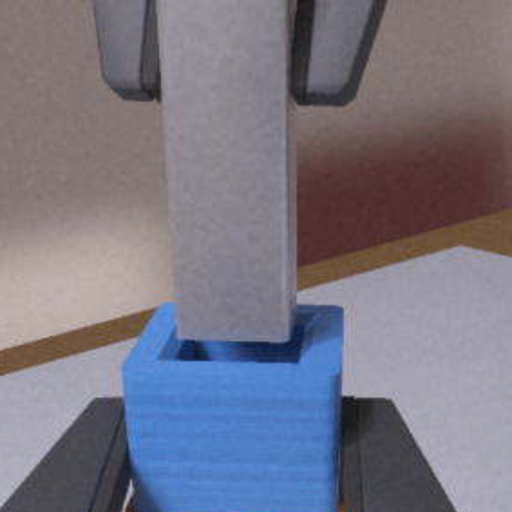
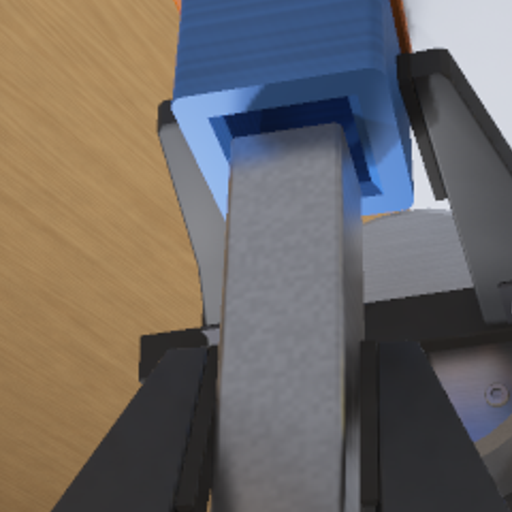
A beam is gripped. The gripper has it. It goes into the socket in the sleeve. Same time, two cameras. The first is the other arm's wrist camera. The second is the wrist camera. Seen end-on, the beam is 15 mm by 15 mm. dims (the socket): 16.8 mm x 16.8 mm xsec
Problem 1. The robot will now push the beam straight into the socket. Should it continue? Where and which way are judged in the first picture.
Yes. It's lined up and straight, so guide it straight in.

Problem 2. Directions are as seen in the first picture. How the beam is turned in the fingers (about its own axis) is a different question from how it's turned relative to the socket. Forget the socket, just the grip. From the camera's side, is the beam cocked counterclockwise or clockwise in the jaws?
counterclockwise

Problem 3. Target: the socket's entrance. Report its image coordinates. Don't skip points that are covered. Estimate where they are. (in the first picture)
(241, 335)

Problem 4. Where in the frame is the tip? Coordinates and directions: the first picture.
(239, 321)

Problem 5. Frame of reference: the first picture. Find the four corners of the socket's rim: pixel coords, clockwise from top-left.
(191, 314), (305, 316), (297, 359), (169, 356)

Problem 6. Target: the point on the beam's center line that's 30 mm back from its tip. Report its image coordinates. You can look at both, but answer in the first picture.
(232, 88)

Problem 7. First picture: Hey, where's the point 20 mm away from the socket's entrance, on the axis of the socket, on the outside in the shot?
(236, 188)

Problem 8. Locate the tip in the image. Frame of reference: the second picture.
(298, 169)

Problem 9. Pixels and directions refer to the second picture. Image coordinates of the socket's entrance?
(300, 157)

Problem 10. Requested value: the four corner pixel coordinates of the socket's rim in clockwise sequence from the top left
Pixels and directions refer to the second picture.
(222, 123), (347, 104), (371, 189), (257, 205)

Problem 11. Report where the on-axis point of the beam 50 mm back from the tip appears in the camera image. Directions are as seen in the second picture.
(292, 508)

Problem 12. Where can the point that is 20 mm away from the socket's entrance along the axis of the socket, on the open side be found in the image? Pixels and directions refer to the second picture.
(298, 277)

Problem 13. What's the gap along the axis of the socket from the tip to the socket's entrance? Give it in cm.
0.19 cm

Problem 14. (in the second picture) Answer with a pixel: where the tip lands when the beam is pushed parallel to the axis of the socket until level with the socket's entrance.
(298, 158)

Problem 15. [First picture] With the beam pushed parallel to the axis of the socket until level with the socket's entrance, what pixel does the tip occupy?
(239, 335)
